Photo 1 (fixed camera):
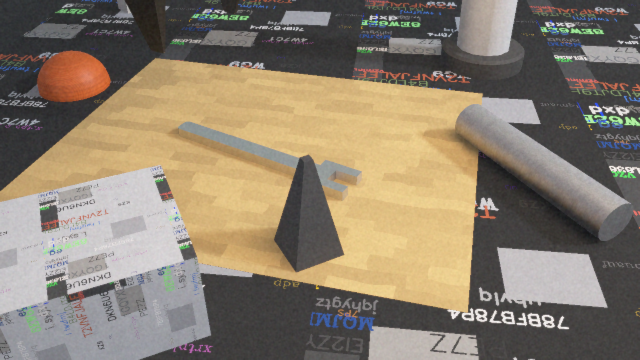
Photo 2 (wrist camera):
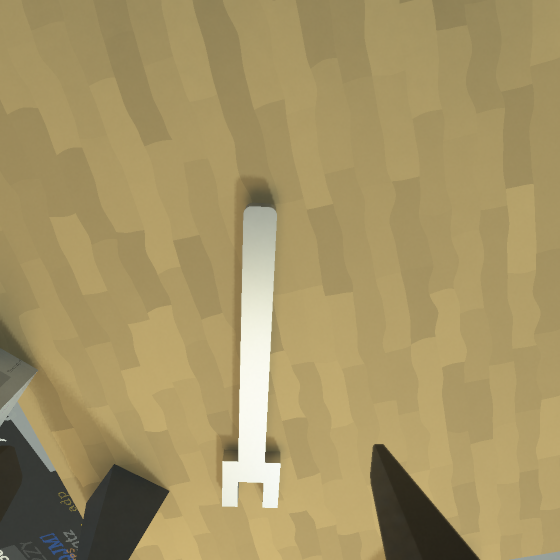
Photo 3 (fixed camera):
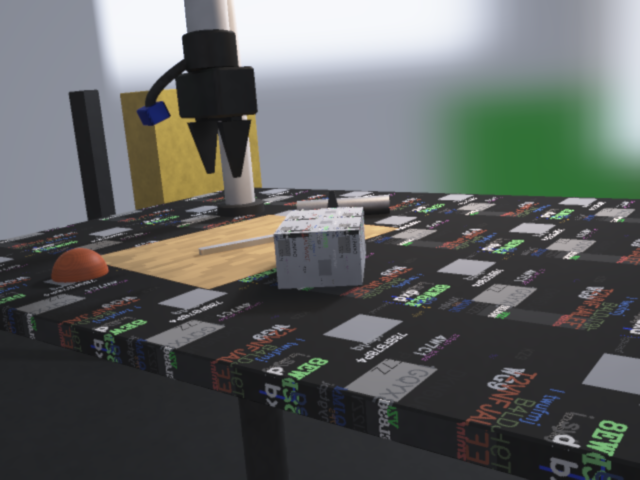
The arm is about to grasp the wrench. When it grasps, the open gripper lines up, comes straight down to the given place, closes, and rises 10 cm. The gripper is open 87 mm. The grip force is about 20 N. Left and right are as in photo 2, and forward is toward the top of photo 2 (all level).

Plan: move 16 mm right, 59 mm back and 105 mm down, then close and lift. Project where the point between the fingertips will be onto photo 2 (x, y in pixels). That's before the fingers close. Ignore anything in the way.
[269, 397]

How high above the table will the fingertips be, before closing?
5 mm

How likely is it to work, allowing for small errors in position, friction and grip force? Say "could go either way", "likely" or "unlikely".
likely
